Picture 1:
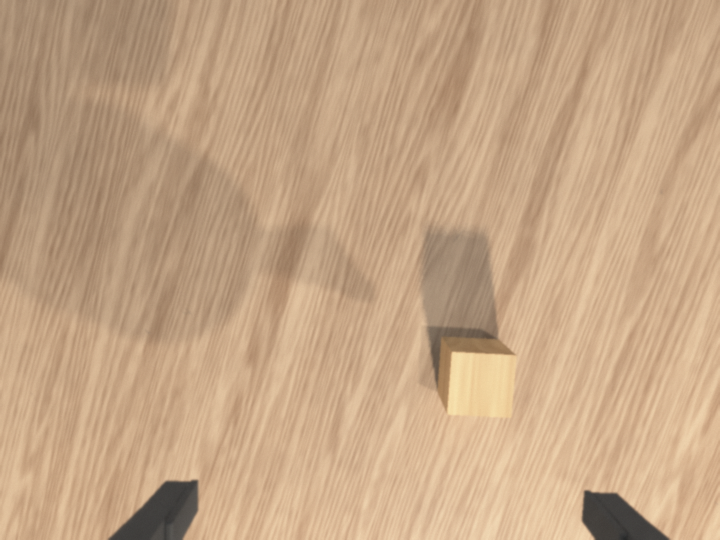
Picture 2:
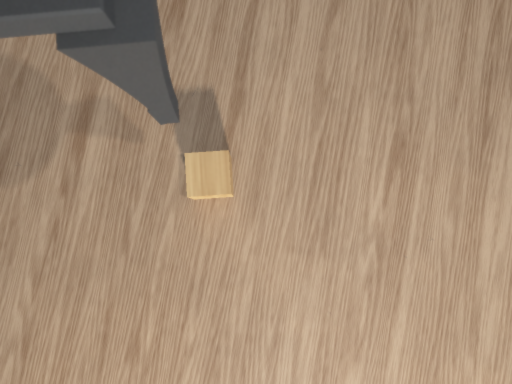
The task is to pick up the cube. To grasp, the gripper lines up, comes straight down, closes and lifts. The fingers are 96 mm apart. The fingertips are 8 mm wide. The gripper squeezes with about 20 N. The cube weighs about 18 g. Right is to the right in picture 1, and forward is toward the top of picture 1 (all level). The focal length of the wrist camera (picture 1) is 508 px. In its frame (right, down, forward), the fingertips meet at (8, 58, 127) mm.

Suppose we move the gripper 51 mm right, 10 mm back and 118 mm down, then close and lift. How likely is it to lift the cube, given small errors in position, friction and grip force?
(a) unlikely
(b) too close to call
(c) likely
b
